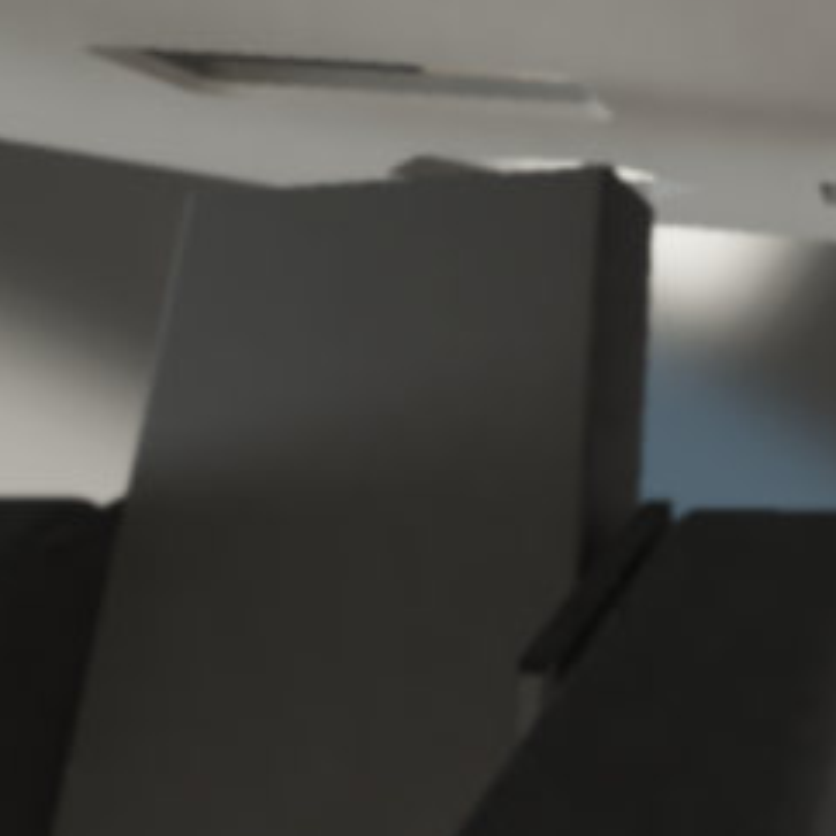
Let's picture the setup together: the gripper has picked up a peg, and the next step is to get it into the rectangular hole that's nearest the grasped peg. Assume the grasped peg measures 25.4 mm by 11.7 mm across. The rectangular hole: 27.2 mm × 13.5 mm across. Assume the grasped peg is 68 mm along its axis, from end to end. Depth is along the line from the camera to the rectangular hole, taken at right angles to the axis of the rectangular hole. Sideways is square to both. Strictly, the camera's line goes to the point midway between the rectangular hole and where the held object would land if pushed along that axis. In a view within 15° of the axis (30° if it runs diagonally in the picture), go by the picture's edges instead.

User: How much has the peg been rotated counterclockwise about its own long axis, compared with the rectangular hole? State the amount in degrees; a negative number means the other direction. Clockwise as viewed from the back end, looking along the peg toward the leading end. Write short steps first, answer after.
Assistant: Across its leading end, its midline runs from (240, 217) to (634, 188)
Matched to the rectangular hole, that would run from (229, 212) to (639, 193)
So it's rolled about 6° counterclockwise
Answer: 6
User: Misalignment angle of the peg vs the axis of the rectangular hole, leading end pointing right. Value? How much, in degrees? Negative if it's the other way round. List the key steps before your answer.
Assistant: Leading end at (440, 202)
30 mm back along its center line: (376, 709)
If it were straight, that would be at (351, 699)
The difference has a component of 23.9 px right
At about 19.79 px/mm, that's 23.9 / 19.79 = 1.2 mm
Its back end leans asin(1.2 / 30) = 2° that way, so its leading end points left
Answer: -2
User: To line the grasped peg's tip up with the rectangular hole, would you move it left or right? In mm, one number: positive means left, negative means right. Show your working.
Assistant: Leading end at (440, 202), rectangular hole at (374, 86)
Gap along the axis ≈ 7.9 mm
Pushed straight in, it lands at (461, 89)
Its miss has a component of 85.7 px right
Scale that way ≈ 16.53 px/mm
Offset = 85.7 / 16.53 = 5.2 mm
Answer: 5.2
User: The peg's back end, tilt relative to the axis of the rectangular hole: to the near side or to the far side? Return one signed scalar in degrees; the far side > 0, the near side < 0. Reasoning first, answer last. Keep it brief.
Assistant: If it were straight, the peg would be seen about 84° from end-on
It's seen about 74° from end-on
Its back end leans 84 - 74 = 10° to the near side, so its leading end points to the far side
Answer: -10
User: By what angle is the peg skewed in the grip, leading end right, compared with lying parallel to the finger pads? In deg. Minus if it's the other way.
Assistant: -7
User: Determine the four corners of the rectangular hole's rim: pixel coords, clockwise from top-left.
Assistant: (92, 48), (557, 77), (602, 117), (209, 95)
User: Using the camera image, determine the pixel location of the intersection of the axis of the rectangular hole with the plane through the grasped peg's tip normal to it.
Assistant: (351, 200)
